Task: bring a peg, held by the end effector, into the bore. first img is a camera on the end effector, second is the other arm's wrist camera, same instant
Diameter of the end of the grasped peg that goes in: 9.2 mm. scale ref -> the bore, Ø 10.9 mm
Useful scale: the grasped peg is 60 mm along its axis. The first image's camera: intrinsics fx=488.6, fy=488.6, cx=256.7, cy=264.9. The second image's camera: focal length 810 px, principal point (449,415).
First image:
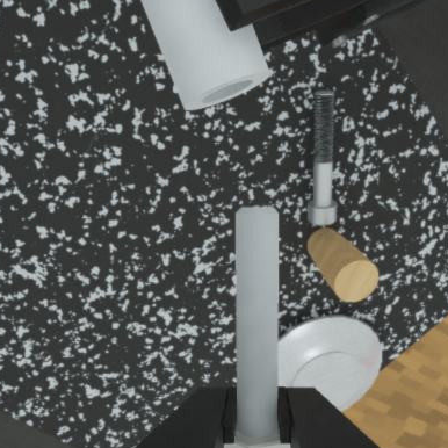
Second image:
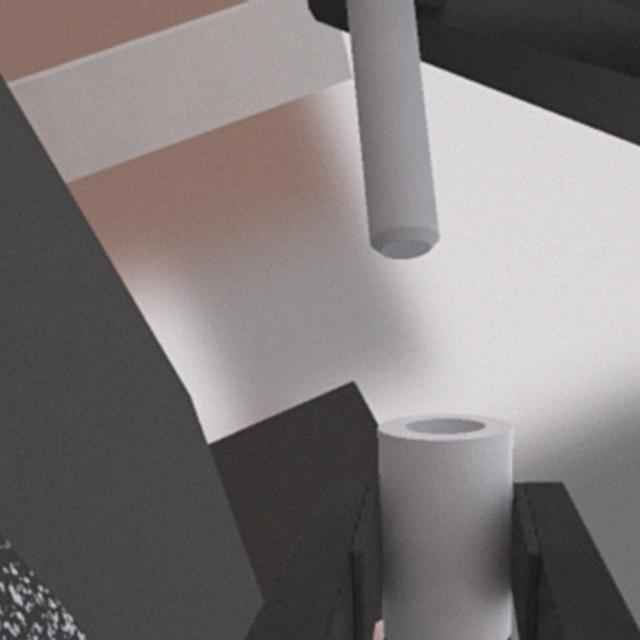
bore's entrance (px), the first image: (227,91)
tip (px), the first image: (257,207)
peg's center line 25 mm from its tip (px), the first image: (257,322)
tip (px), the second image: (406,250)
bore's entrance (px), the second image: (445,425)
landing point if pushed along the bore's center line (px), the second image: (408,425)
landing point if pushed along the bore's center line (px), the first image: (215,100)

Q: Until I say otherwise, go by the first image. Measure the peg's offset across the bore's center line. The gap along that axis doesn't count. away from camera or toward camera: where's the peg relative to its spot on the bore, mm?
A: away from camera, 4.2 mm

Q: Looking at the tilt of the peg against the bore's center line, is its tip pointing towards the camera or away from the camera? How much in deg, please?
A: 3° away

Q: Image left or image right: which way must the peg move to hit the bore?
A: Image right

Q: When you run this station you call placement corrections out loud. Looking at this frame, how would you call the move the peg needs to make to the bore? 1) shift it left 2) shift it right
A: 2

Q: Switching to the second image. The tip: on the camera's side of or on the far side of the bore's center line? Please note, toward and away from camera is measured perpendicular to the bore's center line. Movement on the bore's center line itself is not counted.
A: far side

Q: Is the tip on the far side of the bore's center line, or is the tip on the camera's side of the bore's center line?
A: far side
